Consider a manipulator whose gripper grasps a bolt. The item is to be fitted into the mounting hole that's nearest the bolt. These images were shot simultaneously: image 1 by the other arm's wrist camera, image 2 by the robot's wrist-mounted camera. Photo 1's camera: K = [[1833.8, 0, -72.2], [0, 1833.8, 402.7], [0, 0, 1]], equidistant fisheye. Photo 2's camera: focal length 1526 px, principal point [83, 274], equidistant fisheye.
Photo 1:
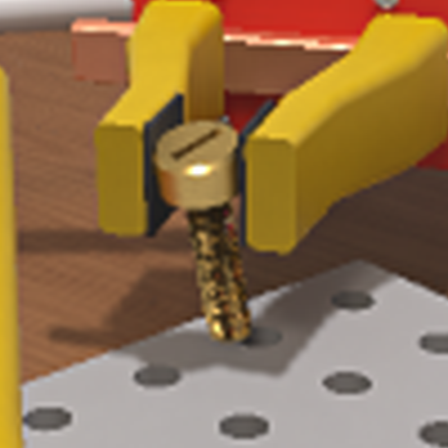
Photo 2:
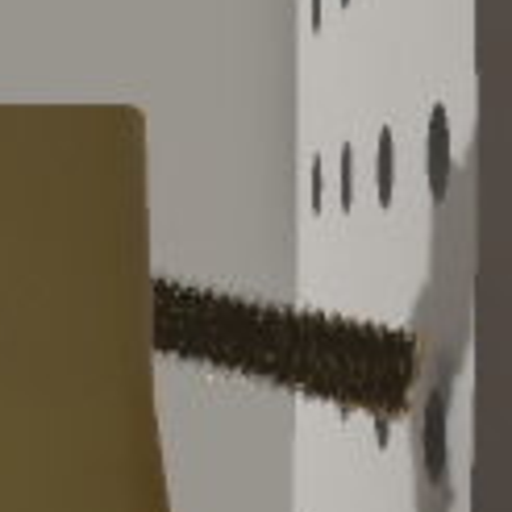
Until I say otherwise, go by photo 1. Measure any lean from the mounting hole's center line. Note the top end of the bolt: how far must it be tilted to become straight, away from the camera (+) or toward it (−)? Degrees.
12°
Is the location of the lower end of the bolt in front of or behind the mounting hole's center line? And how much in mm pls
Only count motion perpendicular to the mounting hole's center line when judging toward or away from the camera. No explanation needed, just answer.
In front, 2 mm
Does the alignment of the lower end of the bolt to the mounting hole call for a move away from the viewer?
Yes
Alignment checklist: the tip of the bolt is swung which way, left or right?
right
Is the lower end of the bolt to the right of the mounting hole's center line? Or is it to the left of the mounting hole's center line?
Left
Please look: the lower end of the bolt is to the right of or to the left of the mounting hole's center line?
Left
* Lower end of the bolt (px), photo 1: [230, 329]
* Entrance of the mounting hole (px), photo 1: [259, 337]
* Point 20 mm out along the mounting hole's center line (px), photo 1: [258, 233]
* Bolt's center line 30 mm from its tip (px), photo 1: [205, 188]
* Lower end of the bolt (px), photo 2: [410, 377]
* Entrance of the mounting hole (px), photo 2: [434, 437]
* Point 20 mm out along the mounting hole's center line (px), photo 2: [187, 438]
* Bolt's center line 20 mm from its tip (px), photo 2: [166, 317]
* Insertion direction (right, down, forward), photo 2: [1.00, 0.01, -0.01]
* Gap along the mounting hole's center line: 2 mm
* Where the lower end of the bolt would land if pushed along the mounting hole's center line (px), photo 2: [440, 377]
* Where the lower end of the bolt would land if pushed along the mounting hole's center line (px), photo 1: [230, 341]
